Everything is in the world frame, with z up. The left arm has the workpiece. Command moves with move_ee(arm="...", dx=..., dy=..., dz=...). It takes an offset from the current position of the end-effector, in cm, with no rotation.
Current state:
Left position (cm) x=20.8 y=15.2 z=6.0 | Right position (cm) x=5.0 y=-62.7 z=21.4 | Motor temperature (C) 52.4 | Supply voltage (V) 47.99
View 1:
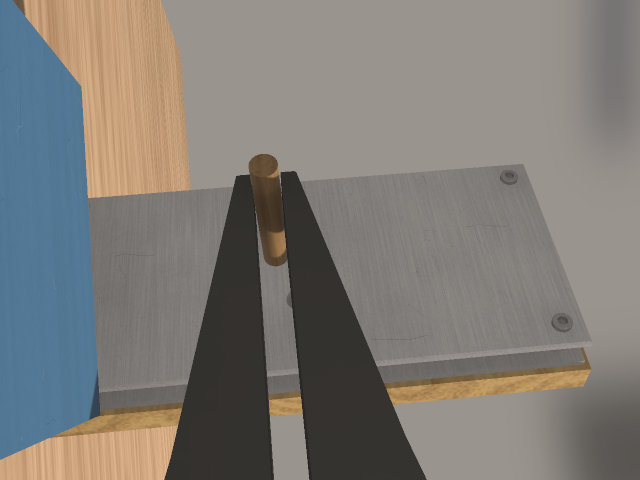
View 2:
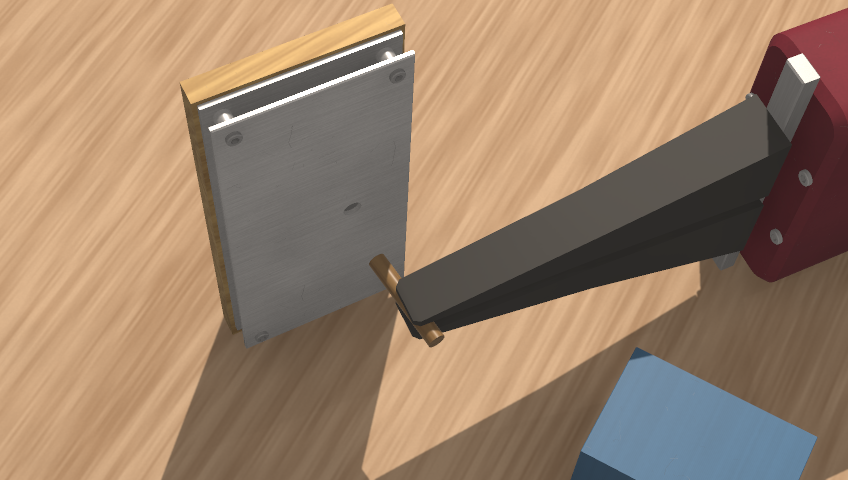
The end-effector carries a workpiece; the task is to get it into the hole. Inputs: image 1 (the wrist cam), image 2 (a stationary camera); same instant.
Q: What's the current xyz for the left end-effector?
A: x=20.8 y=15.2 z=6.0
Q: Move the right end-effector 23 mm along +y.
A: move_ee(arm="right", dx=0.0, dy=2.3, dz=0.0)
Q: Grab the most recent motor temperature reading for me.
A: 52.4 C
